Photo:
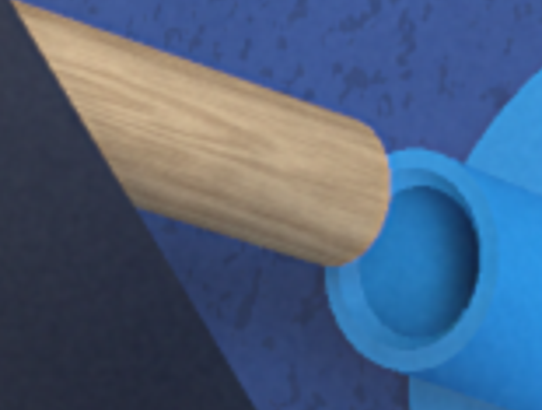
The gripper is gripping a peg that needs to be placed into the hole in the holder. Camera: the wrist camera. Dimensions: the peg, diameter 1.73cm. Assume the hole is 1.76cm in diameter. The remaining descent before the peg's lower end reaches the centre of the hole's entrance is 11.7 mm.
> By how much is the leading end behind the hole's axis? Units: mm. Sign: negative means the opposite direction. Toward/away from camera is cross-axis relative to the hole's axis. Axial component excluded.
1

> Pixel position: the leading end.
(334, 190)

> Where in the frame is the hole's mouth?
(405, 255)

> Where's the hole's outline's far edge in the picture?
(352, 234)

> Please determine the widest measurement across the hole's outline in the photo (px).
152 px

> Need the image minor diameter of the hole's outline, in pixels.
119 px

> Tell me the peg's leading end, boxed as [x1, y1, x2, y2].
[284, 117, 389, 266]

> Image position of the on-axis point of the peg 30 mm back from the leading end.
(117, 118)

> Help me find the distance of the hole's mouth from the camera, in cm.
16.6 cm

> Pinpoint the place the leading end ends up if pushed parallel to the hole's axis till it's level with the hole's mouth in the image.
(409, 219)
